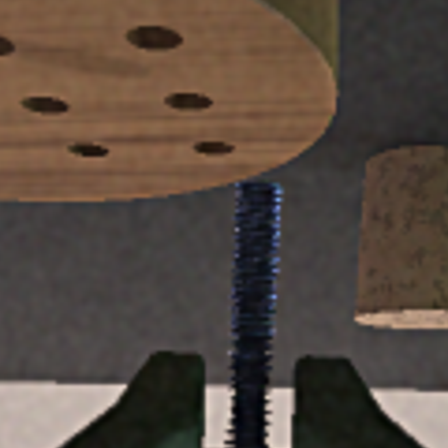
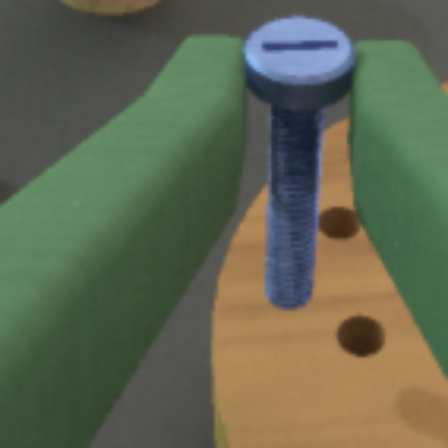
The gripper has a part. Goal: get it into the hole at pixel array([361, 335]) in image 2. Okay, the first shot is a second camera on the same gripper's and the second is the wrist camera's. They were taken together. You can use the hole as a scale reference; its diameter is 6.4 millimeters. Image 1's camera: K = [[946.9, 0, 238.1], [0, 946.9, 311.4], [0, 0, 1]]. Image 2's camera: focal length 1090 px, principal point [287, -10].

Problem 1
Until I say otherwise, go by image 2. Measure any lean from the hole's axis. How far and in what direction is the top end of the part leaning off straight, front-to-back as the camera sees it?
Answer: 3° away from the camera
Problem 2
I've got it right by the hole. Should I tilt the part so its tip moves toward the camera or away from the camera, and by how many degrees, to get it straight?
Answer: Tip away from the camera, 3°
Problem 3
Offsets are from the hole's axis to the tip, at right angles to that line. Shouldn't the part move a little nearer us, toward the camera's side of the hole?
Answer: No
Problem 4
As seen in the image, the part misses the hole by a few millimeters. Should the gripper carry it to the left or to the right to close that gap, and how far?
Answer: To the right, 9.3 mm
